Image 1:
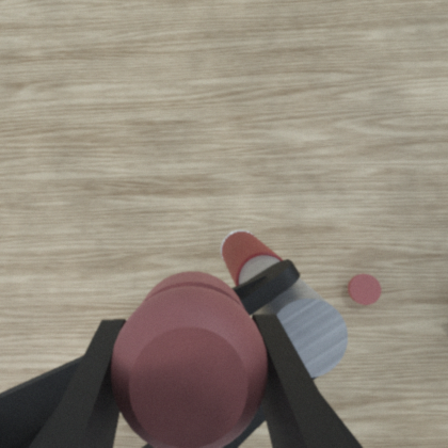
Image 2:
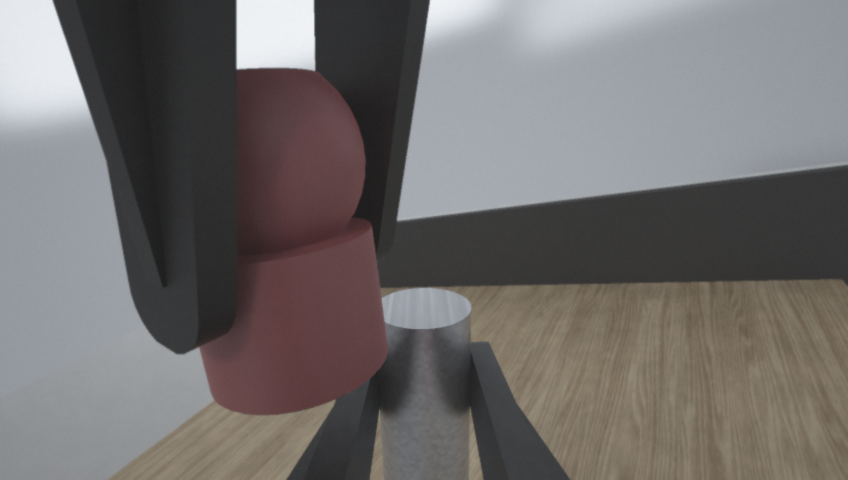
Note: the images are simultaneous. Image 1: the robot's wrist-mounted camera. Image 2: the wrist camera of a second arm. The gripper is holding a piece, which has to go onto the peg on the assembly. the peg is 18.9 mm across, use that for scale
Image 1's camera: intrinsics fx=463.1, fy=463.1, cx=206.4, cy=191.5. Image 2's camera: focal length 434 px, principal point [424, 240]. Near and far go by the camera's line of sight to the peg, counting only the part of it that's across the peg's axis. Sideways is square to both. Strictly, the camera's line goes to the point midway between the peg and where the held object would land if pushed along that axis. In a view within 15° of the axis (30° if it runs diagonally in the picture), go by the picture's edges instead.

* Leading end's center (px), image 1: [191, 326]
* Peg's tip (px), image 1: [308, 338]
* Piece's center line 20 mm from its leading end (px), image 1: [190, 349]
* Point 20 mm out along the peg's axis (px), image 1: [335, 373]
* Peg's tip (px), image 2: [422, 306]
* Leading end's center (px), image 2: [303, 361]
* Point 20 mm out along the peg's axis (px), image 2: [420, 206]
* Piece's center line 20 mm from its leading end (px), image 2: [278, 230]
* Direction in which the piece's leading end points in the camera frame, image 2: [0.10, 0.96, 0.25]
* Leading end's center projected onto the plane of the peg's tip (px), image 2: [304, 369]
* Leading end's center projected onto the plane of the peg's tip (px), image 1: [191, 324]

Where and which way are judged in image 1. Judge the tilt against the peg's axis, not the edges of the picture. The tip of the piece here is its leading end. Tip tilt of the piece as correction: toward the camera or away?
As correction, the tip should be tilted 5° toward the camera.

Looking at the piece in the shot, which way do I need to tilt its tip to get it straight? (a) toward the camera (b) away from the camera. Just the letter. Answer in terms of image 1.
a

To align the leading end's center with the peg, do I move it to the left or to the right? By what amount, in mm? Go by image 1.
Right, 24.0 mm

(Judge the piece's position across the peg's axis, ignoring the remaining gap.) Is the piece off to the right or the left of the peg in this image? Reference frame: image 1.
The left

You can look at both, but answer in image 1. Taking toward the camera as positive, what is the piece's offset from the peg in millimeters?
13.9 mm

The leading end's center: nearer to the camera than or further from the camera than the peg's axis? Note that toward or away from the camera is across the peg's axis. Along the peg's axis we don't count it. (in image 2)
Nearer

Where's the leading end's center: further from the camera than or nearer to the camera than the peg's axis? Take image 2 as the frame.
Nearer
